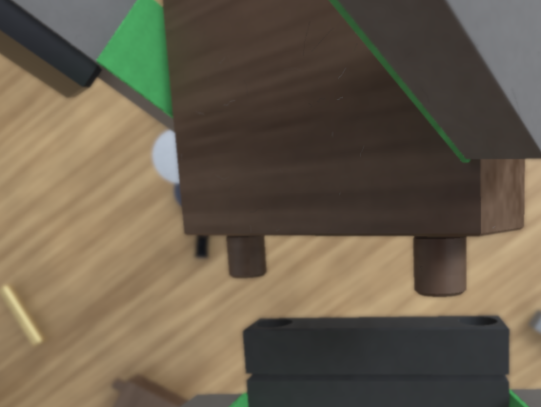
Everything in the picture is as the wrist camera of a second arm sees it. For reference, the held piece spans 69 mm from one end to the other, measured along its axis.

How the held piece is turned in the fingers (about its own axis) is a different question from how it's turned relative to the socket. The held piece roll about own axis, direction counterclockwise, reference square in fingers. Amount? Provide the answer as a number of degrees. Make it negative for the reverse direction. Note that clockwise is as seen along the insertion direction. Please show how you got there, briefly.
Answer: Across its leading end, its midline runs from (237, 275) to (463, 295)
Square in the fingers, that would run from (261, 271) to (438, 302)
So it's rolled about 14° counterclockwise
So: 14
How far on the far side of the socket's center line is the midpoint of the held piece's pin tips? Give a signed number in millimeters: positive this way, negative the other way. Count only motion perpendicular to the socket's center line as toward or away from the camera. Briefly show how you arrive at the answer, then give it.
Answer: Leading end at (328, 283), socket at (373, 321)
Gap along the axis ≈ 10.9 mm
Pushed straight in, it lands at (331, 345)
Its miss has a component of 21.9 px toward the camera
Scale that way ≈ 1.37 px/mm
Offset = 21.9 / 1.37 = 16.0 mm
So: -16.0
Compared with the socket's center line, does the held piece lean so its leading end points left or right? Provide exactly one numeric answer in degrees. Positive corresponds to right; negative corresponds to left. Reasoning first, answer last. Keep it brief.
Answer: Leading end at (328, 283)
30 mm back along its center line: (319, 98)
If it were straight, that would be at (319, 98)
The difference has a component of 0.0 px left
At about 6.24 px/mm, that's 0.0 / 6.24 = 0.0 mm
Its rear end leans asin(0.0 / 30) = 0° that way
So: 0
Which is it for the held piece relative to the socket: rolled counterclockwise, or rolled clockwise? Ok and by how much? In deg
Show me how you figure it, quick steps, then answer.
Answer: Across its leading end, its midline runs from (237, 275) to (463, 295)
Matched to the socket, that would run from (190, 286) to (477, 280)
So it's rolled about 31° clockwise
So: 31 deg clockwise
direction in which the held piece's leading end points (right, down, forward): [0.04, 0.99, 0.14]
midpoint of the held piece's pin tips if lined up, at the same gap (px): (371, 269)
